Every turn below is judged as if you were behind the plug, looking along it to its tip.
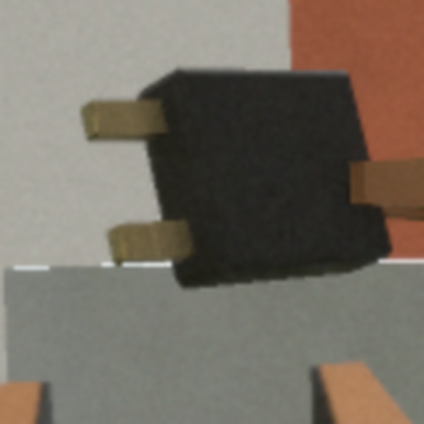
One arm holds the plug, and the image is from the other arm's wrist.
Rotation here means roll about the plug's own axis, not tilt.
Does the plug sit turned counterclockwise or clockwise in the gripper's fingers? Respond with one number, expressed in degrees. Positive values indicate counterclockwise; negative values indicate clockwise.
-15
